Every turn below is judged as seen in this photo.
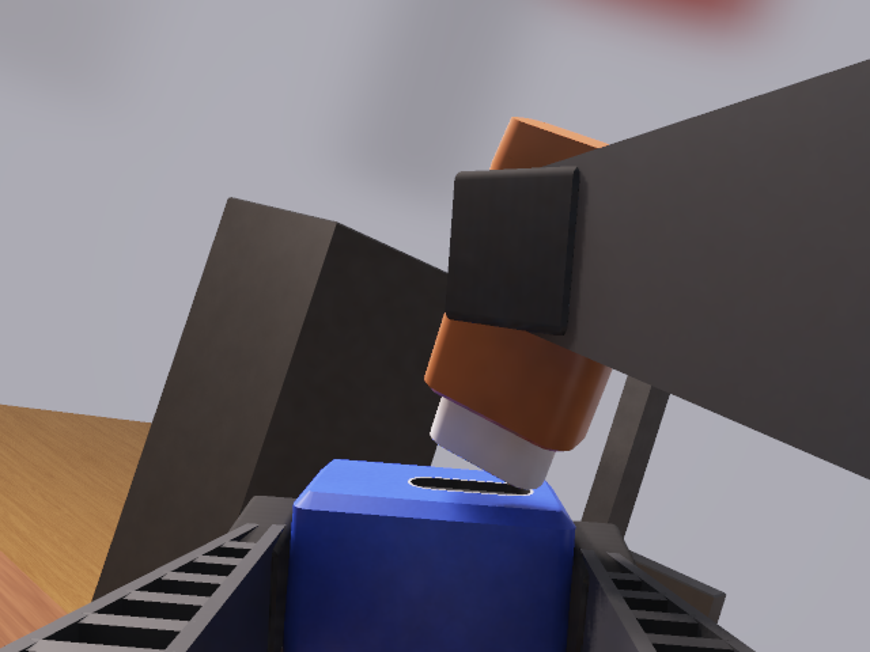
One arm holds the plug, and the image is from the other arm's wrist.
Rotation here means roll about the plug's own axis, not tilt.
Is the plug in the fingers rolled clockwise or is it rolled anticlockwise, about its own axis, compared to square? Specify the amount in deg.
21.0 degrees anticlockwise
